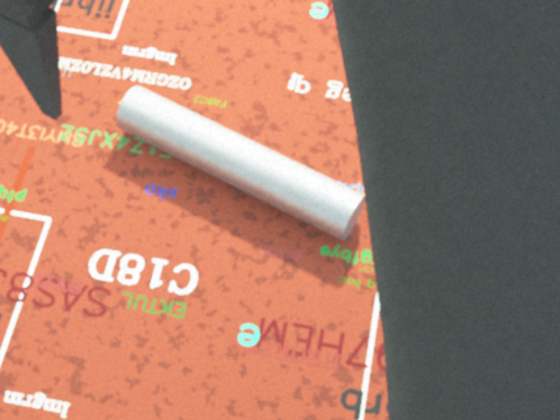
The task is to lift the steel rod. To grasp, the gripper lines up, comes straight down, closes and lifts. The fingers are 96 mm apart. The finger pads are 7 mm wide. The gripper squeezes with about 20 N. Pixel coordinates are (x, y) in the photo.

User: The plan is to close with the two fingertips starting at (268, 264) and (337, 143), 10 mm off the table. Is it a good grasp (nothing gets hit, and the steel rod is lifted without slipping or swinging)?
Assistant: No.
